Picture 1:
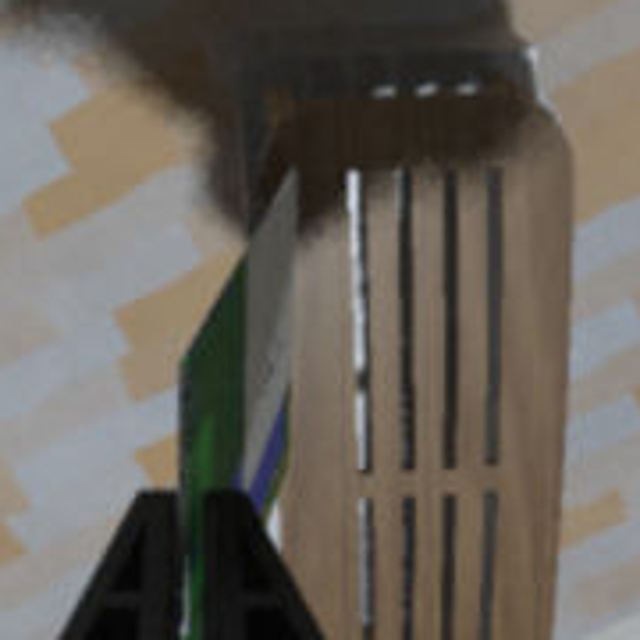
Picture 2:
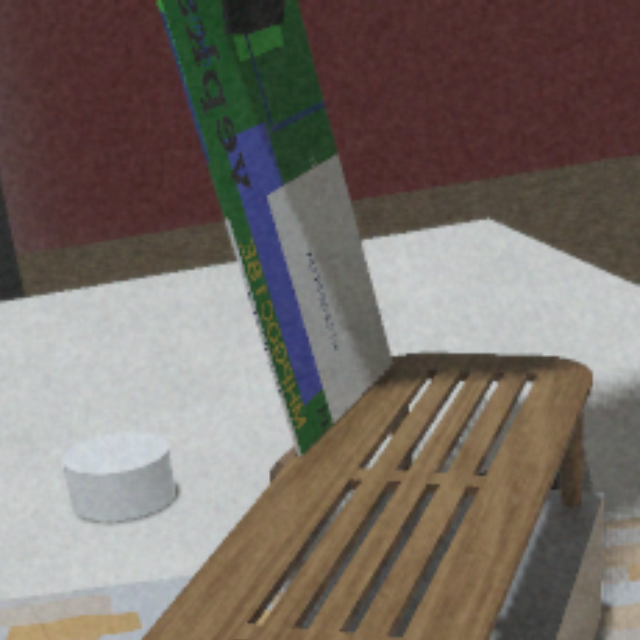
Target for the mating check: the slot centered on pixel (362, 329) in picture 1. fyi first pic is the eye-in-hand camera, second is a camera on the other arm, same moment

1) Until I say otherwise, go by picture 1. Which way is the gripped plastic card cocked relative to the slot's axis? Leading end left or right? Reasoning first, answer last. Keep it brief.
Leading end at [290, 321]
50 mm back along its center line: [238, 448]
If it were straight, that would be at [314, 449]
The difference has a component of 73.5 px left
At about 7.27 px/mm, that's 73.5 / 7.27 = 10.1 mm
Its back end leans asin(10.1 / 50) = 12° that way, so its leading end points right
Answer: right
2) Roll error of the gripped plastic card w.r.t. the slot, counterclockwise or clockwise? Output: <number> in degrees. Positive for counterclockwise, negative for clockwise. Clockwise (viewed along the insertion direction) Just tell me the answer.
-4
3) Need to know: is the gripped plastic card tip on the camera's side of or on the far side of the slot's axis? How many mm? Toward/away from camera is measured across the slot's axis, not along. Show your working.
Picture 1: leading end at [290, 321], slot at [362, 329]
Picture 2: leading end at [349, 407], slot at [401, 415]
Let g be the gap along the axis, d the offset away from picture 1's camera, and s the offset to the right in picture 1
s ≈ -11.6 mm
In picture 1 it looks -5.0 mm out along the axis: 0.37 g + 0.93 d + 0.06 s = -5.0
In picture 2 it looks 2.5 mm out along the axis: 0.93 g - 0.36 d - 0.03 s = 2.5
Solving: g = 0.5 mm, d = -4.8 mm
Answer: camera's side, 4.8 mm
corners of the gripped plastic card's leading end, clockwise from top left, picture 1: [292, 175], [297, 175], [288, 455], [283, 455]
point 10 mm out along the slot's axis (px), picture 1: [369, 351]
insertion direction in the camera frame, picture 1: [0.00, -0.52, 0.85]
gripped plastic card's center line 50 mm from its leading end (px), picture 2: [281, 170]
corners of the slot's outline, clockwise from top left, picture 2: [427, 370], [438, 370], [370, 469], [357, 468]
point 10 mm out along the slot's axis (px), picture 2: [398, 370]
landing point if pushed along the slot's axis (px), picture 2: [349, 409]
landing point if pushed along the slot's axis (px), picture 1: [290, 320]
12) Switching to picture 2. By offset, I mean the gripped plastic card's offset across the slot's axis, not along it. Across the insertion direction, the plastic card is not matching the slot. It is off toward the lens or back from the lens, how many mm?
Back from the lens, 6.1 mm.
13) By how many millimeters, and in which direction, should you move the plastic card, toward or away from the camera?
6.1 mm toward the camera
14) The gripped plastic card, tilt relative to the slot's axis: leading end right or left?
right
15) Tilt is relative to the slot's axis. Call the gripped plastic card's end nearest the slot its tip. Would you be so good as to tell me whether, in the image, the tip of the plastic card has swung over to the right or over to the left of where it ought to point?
It has swung 11° over to the right.
